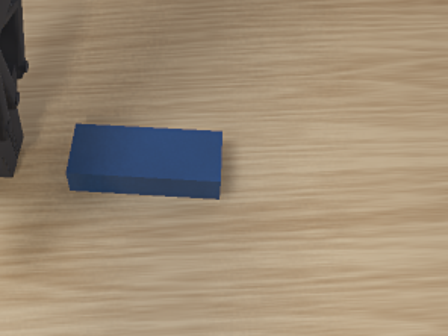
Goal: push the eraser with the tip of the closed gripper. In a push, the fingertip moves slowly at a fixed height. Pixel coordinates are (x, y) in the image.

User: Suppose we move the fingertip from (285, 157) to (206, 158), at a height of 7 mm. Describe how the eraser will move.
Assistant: It slides along with almost no turn.

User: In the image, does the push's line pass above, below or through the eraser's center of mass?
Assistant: Through it

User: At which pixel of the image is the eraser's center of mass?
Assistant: (146, 160)

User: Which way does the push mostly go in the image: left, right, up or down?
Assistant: left
